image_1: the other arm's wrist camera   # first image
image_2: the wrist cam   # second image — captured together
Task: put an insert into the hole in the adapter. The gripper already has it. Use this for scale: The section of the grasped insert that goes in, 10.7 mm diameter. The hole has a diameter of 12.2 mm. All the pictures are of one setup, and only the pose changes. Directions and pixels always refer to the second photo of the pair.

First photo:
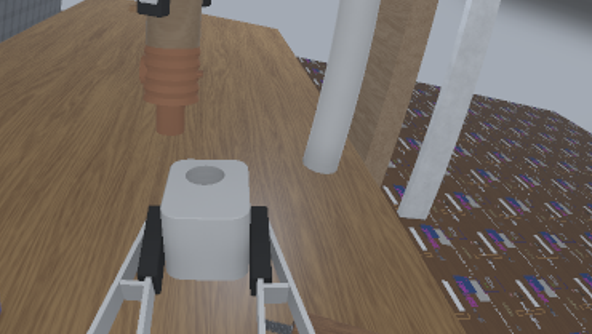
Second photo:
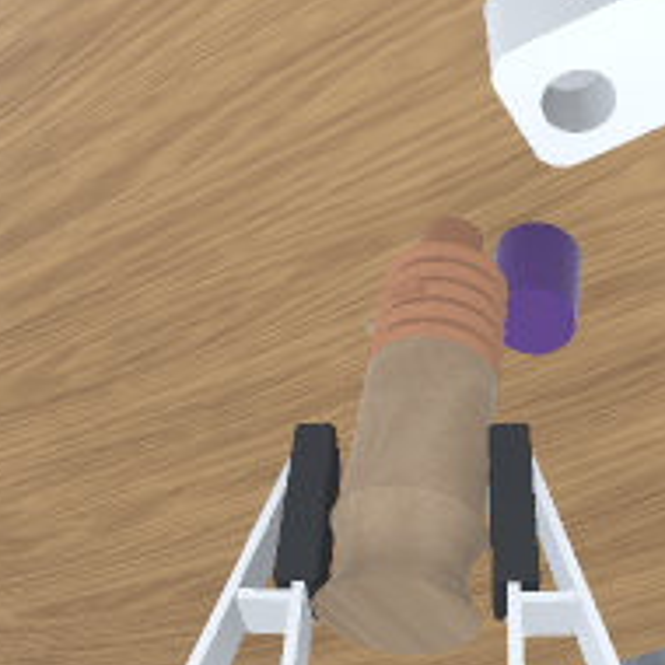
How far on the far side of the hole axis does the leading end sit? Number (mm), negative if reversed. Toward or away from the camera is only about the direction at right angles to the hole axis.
+25
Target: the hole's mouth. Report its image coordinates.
[579, 101]
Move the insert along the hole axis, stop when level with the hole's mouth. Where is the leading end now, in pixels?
[453, 236]

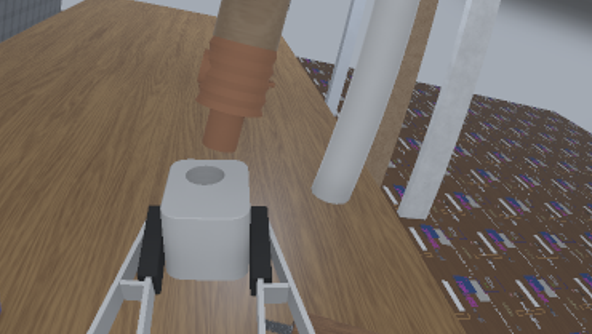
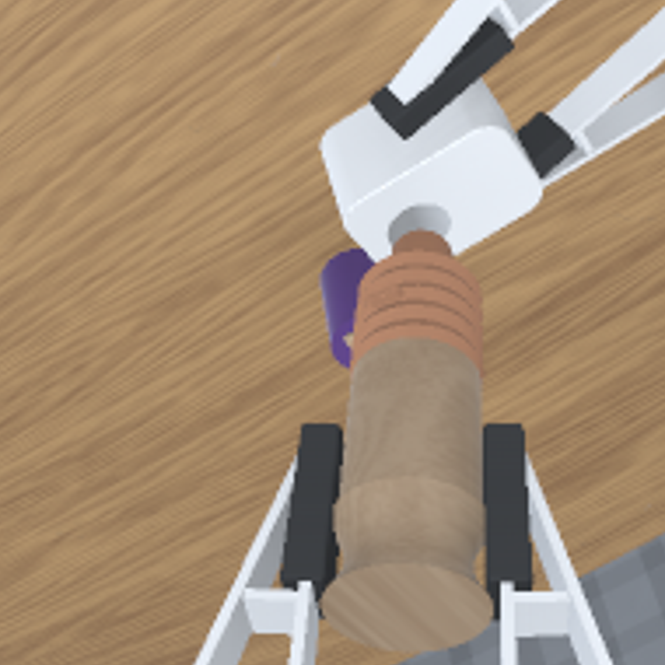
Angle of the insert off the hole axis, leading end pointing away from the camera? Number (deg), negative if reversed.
+11
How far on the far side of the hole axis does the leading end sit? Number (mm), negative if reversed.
-4
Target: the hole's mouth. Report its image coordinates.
[419, 228]
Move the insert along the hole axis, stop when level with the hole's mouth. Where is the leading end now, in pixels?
[407, 215]
